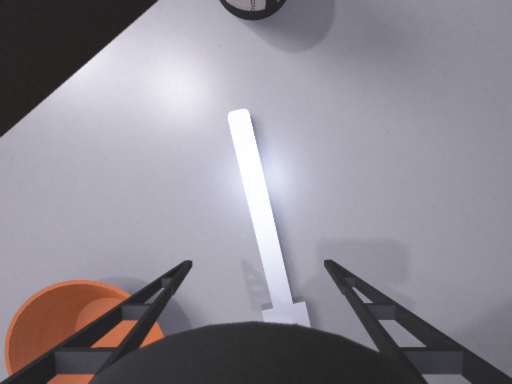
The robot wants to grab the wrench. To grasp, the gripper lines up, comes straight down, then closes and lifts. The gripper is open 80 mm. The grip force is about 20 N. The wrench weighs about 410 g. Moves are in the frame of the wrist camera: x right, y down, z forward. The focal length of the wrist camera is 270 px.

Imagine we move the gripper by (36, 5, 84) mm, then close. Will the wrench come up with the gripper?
Yes.

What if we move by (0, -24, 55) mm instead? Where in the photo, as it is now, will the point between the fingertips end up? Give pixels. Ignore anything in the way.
(257, 215)

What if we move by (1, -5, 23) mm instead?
(259, 246)
